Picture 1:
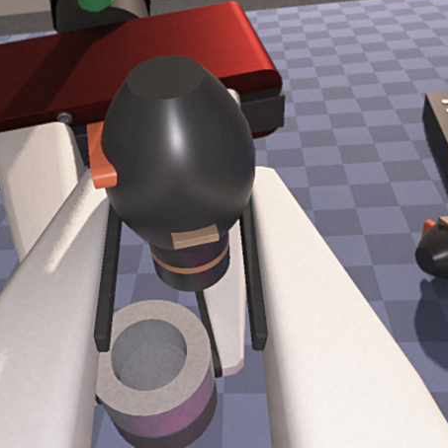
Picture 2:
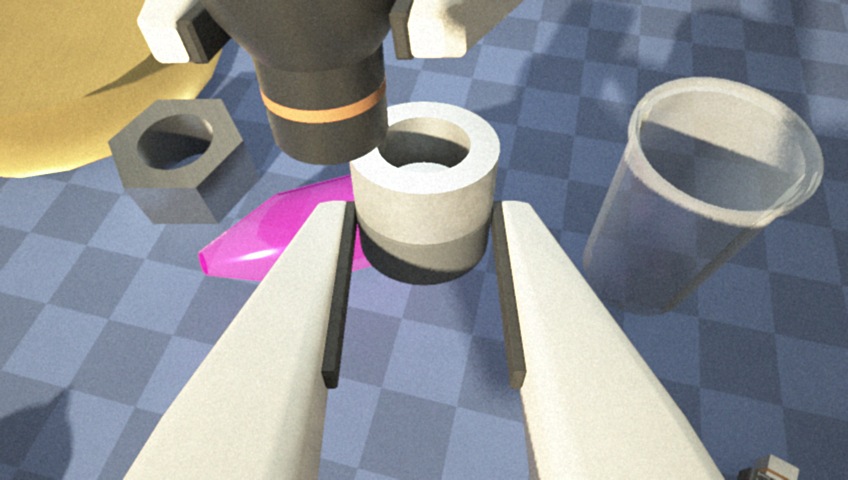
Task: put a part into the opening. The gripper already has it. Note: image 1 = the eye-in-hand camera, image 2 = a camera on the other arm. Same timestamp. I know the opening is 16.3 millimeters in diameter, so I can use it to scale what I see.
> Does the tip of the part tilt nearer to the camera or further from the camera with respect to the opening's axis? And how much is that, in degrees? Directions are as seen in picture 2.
0 degrees
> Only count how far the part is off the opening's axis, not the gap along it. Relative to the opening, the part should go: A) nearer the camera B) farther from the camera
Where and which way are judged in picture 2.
B
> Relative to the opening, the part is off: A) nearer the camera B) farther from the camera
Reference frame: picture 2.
A
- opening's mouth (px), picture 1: [148, 353]
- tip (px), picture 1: [192, 261]
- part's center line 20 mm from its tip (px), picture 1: [182, 196]
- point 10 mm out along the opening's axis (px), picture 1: [140, 329]
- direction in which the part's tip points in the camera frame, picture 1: [0.08, 0.67, 0.74]
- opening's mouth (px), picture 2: [424, 143]
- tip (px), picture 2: [332, 131]
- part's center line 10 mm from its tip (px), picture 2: [321, 65]
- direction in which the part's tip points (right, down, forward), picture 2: [0.01, 0.68, 0.73]
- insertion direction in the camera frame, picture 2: [0.00, 0.69, 0.73]
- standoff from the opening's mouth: 11.3 mm
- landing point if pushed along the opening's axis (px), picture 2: [341, 191]
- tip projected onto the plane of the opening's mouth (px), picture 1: [197, 291]
